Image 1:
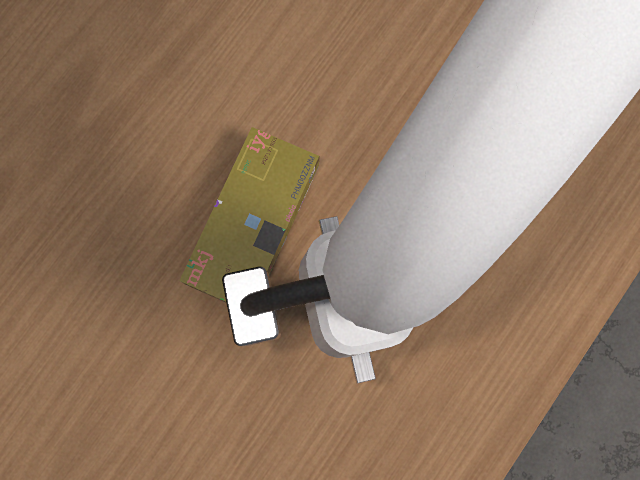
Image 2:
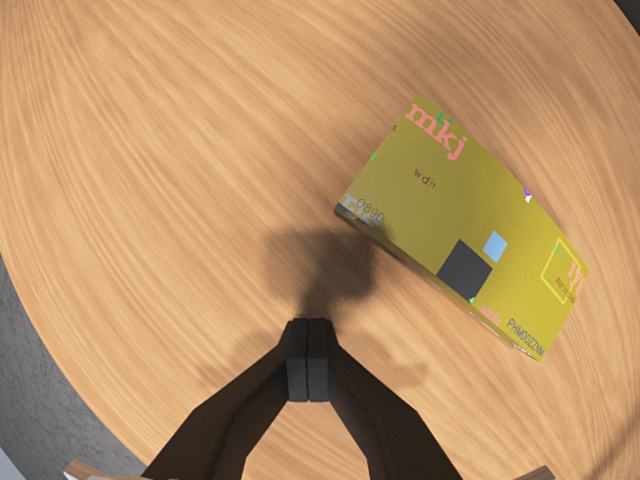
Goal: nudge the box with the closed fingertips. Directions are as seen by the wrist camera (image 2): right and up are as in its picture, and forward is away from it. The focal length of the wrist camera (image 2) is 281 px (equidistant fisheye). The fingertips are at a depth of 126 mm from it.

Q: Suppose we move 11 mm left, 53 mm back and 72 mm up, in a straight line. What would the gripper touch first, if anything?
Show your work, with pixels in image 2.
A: Path of the gripper's tip: (309, 337) to (263, 145)
Height above the table: 9 mm to 60 mm
Nothing is in the way.
Answer: Nothing
